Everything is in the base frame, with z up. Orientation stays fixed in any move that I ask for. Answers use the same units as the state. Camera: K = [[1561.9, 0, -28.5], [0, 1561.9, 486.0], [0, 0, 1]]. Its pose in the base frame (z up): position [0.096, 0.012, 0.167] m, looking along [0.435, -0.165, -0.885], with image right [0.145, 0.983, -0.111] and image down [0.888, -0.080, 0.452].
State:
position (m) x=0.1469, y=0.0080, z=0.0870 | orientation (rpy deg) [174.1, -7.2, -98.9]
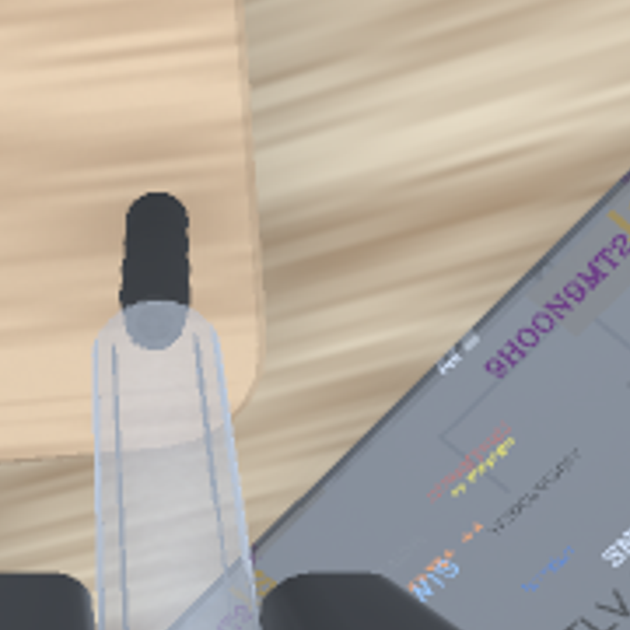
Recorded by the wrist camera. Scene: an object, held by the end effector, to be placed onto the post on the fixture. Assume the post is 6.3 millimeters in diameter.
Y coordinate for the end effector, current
0.0080 m

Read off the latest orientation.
[174.1, -7.2, -98.9]
